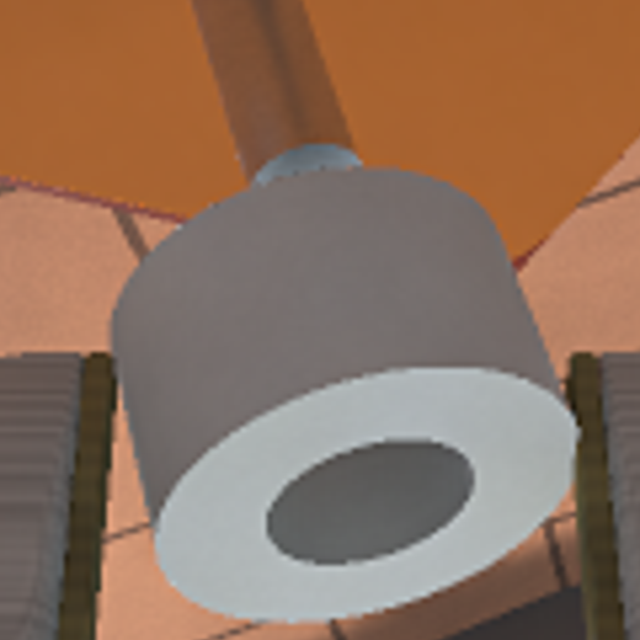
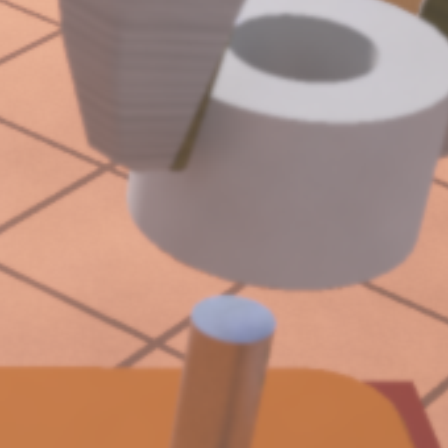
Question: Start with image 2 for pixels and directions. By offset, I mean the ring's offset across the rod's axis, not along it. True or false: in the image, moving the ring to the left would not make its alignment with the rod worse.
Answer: True
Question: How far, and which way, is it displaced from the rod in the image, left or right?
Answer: 1.8 mm right
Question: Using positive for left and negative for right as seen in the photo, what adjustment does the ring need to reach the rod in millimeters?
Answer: +1.8 mm
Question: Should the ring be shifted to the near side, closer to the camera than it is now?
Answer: Yes
